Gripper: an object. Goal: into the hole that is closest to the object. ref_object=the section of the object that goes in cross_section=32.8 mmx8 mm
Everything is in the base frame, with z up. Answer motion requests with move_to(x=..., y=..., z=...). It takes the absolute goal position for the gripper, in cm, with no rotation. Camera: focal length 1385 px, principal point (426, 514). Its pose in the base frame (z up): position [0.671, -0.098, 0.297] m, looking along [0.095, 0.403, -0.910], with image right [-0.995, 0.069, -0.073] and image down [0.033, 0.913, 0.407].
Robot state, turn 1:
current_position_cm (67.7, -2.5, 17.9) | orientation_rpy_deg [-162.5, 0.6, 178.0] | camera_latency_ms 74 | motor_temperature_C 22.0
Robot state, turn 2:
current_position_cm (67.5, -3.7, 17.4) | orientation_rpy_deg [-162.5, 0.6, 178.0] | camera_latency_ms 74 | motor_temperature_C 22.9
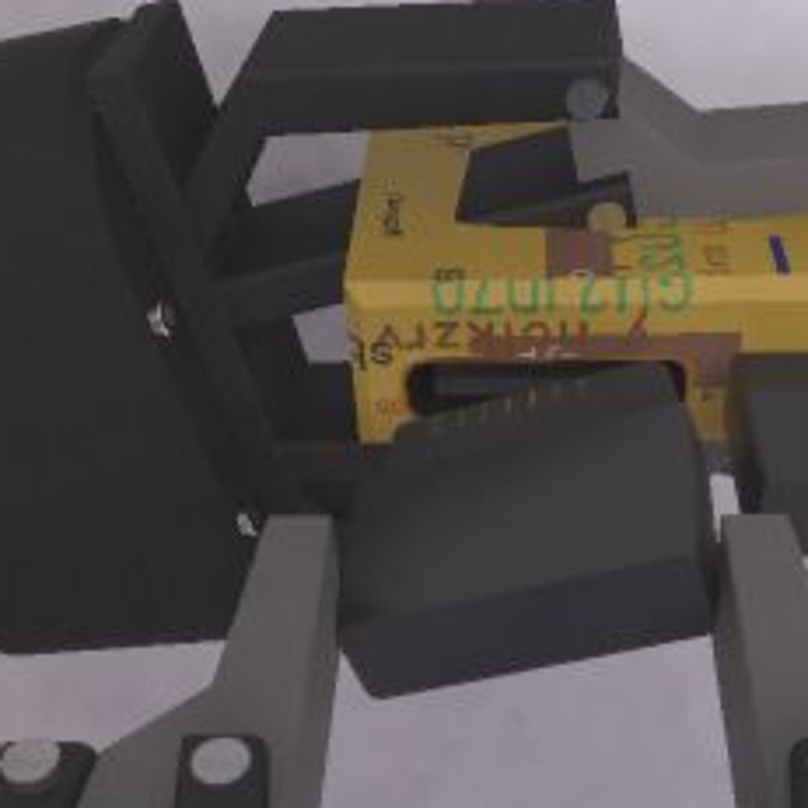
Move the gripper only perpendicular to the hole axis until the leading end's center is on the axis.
move_to(x=67.3, y=-3.5, z=17.3)
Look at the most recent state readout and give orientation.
[-162.5, 0.6, 178.0]
